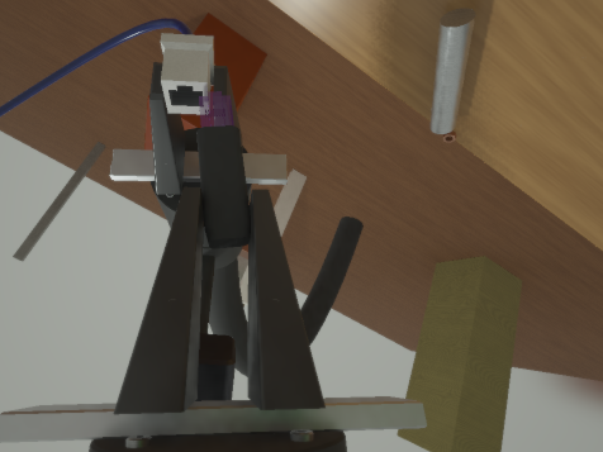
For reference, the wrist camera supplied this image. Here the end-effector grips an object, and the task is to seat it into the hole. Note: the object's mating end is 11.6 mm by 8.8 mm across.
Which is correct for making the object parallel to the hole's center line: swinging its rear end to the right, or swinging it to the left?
left
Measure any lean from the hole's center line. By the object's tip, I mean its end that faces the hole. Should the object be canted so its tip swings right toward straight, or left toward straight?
Right
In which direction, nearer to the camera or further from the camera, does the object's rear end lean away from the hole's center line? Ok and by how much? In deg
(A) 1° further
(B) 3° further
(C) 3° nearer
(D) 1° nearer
B
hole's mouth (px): (186, 98)
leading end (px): (214, 101)
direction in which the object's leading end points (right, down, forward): [-0.12, -0.94, 0.31]
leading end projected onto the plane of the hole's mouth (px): (214, 99)
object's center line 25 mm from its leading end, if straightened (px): (212, 156)
